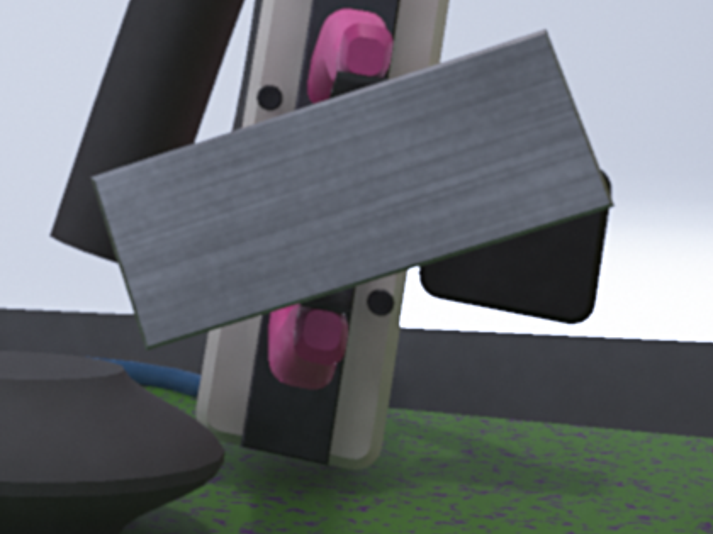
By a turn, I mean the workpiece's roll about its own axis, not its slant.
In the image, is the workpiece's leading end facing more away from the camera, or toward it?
toward
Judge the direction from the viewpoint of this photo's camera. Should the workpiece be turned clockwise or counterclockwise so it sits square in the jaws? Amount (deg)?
clockwise, 28.0°
